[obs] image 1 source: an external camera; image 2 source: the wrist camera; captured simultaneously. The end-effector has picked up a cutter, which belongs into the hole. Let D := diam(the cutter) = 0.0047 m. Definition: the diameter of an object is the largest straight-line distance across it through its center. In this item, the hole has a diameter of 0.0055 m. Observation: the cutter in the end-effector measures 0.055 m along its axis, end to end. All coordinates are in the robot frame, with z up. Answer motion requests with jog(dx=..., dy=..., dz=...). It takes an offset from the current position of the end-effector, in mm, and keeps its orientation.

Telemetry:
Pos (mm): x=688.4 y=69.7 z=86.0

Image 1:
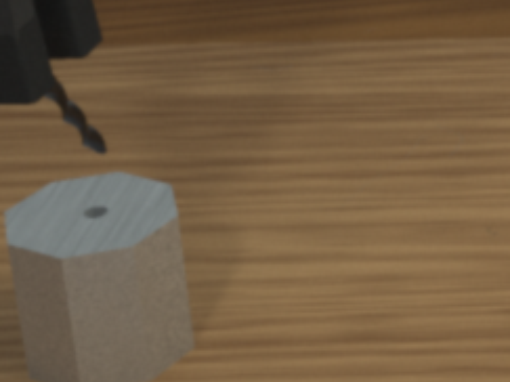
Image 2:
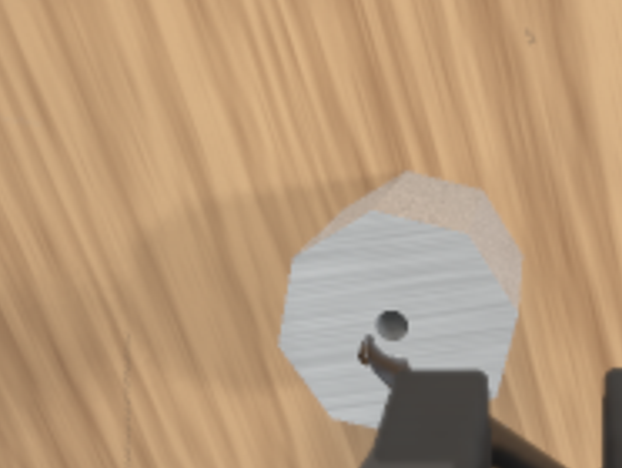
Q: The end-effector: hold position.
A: jog(dx=0.0, dy=0.0, dz=0.0)
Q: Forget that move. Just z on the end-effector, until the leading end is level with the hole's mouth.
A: jog(dx=0.0, dy=0.0, dz=-16.7)
